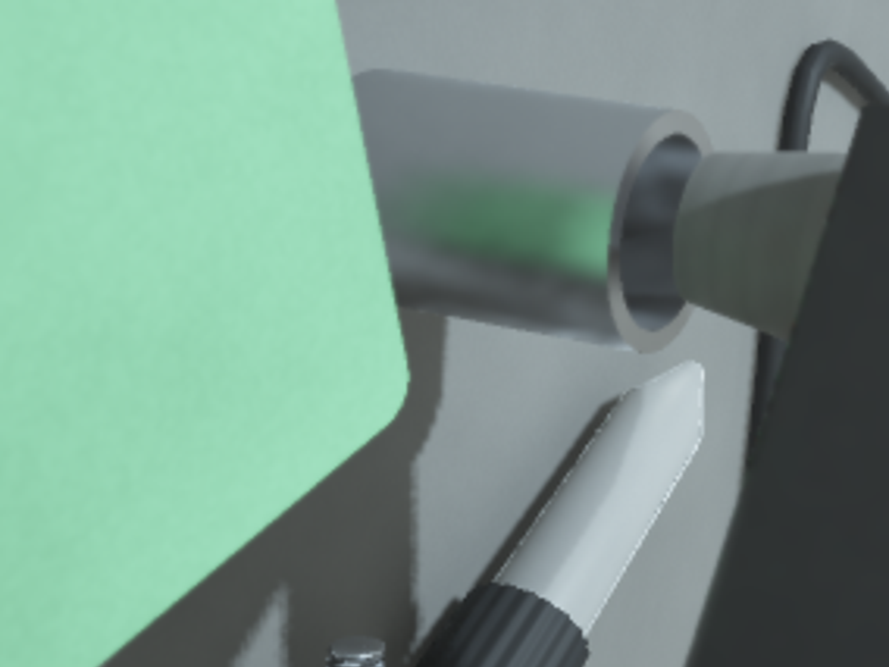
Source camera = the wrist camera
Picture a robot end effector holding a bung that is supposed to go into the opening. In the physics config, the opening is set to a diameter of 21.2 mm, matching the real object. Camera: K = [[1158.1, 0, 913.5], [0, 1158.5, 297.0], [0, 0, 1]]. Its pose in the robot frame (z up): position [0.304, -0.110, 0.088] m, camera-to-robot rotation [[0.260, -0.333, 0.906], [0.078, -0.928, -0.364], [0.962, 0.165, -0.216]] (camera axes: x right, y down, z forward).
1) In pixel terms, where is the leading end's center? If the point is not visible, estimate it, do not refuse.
(705, 228)

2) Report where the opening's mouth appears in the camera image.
(668, 233)

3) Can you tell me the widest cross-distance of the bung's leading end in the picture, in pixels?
153

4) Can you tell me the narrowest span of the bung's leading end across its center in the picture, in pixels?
58

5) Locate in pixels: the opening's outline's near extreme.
(622, 226)

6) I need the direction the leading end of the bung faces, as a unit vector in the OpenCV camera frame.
[-0.96, -0.19, 0.19]

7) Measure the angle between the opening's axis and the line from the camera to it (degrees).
65

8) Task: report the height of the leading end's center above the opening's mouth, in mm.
5.4

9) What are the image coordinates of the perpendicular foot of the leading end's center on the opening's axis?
(715, 241)

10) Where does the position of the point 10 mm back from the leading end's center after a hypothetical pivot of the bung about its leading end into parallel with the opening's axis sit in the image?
(797, 243)

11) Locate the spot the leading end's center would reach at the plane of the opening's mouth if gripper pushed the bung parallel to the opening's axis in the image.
(657, 220)

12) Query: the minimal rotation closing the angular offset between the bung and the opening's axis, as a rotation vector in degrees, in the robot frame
[-2, -1, 0]

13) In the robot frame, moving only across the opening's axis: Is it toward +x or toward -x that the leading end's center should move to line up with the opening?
+x

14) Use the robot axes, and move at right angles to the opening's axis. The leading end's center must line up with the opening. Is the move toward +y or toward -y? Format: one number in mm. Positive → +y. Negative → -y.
-2.2

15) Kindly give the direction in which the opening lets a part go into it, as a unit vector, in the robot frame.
[0.00, 0.00, -1.00]

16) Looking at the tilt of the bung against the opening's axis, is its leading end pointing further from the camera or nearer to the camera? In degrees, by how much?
1 degree nearer

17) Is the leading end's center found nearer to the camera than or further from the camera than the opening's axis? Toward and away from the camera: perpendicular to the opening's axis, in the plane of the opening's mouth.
nearer

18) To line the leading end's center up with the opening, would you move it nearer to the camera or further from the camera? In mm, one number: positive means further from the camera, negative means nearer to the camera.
3.1

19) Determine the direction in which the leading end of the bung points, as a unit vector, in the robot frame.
[-0.01, 0.03, -1.00]
